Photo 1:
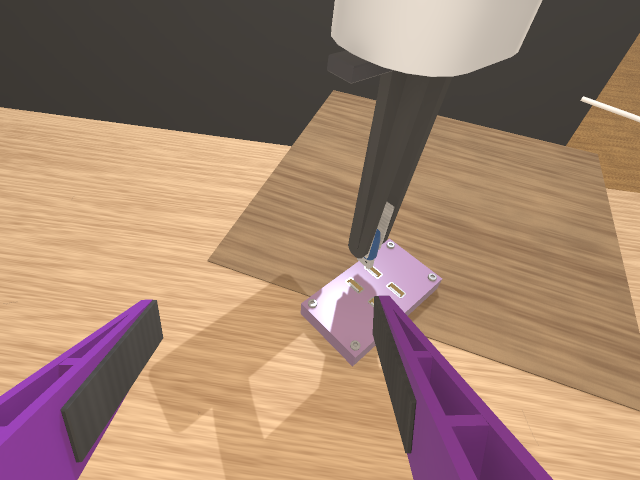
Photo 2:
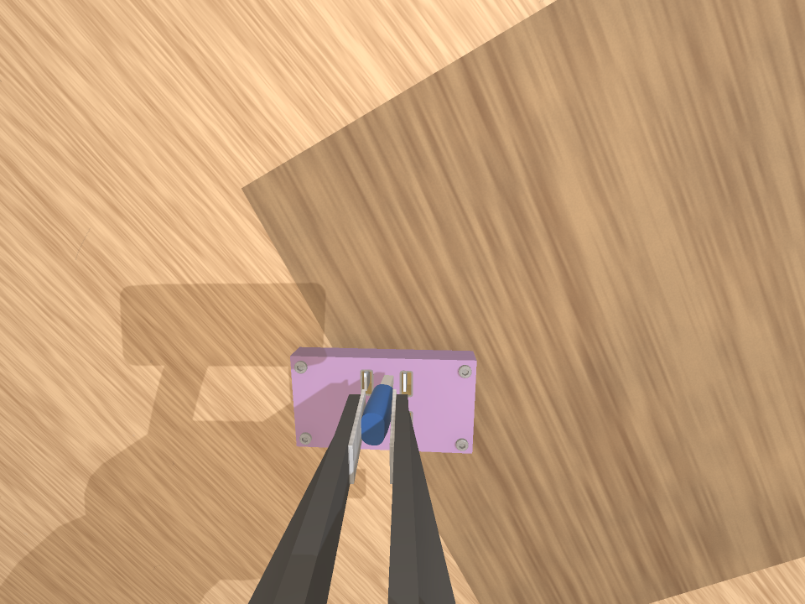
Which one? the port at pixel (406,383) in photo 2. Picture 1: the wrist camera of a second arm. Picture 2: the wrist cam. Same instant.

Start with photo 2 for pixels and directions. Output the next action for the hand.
Swing the grasped USB plug's back end 3.8° to the right, pivoting on its tip. Twist it 2.3° anticlockwise, as seen from its back end. Shift the grasped USB plug 8.2 mm to the right and 2.7 mm away from the viewer. Then guide it straight in.
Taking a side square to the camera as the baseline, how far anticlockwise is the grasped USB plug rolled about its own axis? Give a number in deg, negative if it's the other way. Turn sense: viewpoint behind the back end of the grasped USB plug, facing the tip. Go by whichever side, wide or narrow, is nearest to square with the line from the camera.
+17.2
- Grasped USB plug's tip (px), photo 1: (364, 262)
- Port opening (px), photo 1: (373, 270)
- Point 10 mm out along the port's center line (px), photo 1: (375, 262)
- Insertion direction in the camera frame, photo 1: [-0.07, 0.65, 0.75]
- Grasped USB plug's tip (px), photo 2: (388, 386)
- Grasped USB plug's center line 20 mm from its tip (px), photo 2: (380, 408)
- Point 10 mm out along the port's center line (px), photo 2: (405, 393)
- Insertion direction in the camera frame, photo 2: [0.06, -0.21, 0.98]
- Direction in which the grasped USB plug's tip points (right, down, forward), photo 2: [0.13, -0.21, 0.97]
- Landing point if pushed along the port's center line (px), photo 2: (391, 376)
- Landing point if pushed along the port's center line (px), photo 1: (362, 272)
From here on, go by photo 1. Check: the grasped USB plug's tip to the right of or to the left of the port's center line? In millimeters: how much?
Left, 7.3 mm
